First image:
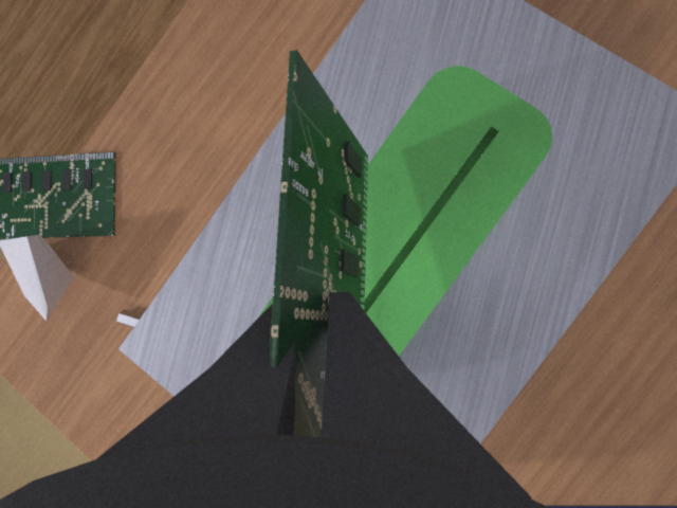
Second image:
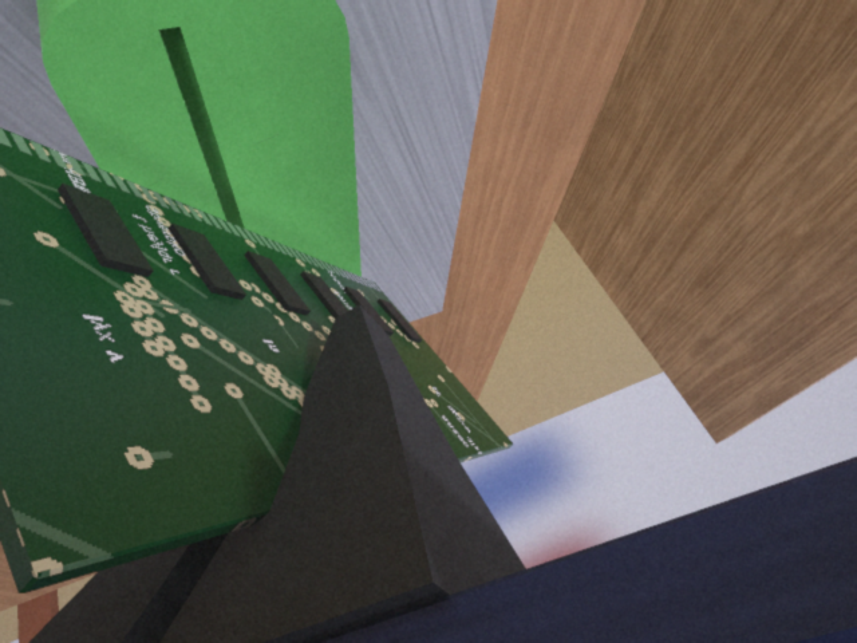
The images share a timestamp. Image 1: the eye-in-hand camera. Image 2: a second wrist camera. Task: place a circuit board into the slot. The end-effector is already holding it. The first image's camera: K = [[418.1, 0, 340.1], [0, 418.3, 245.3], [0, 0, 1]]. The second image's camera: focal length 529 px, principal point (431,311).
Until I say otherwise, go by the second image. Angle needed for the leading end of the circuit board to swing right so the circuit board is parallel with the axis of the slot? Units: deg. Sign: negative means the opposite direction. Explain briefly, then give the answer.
Leading end at (233,228)
20 mm back along its center line: (293,307)
If it were straight, that would be at (263,320)
The difference has a component of 32.7 px right
At about 6.68 px/mm, that's 32.7 / 6.68 = 4.9 mm
Its rear end leans asin(4.9 / 20) = 14° that way, so its leading end points left
So: 14

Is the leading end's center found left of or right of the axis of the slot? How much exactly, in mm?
Left, 0.6 mm

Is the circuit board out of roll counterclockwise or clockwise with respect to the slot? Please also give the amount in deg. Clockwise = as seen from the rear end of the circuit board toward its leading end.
Counterclockwise, 36 deg

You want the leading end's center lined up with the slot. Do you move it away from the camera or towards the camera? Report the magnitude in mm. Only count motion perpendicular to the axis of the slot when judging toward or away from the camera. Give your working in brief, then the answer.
Leading end at (233,228), slot at (244,249)
Gap along the axis ≈ 13.1 mm
Pushed straight in, it lands at (217,177)
Its miss has a component of 76.3 px towards the camera
Scale that way ≈ 3.66 px/mm
Offset = 76.3 / 3.66 = 20.8 mm
So: Away, 20.8 mm

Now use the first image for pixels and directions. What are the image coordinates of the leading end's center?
(361,313)

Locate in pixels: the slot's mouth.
(403,254)

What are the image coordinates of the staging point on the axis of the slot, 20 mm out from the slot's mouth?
(404,252)

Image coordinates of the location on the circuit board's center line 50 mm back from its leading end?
(282,301)

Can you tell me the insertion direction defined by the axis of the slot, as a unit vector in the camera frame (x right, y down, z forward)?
[0.13, 0.05, 0.99]

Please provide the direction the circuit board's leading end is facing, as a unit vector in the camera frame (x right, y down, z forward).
[0.32, 0.19, 0.93]

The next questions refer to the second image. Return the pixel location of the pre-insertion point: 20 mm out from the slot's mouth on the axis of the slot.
(267,323)

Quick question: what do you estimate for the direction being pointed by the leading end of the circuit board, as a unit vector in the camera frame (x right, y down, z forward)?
[-0.61, -0.69, 0.39]

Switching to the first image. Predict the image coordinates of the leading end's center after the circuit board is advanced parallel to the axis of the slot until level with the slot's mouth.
(365,309)

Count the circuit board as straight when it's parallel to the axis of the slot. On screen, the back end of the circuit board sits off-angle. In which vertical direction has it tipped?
Up

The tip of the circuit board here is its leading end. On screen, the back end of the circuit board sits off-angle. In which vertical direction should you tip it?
Down

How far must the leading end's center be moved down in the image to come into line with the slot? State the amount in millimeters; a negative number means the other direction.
-17.1

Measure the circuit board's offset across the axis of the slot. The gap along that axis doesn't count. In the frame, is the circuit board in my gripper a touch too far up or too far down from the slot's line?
down
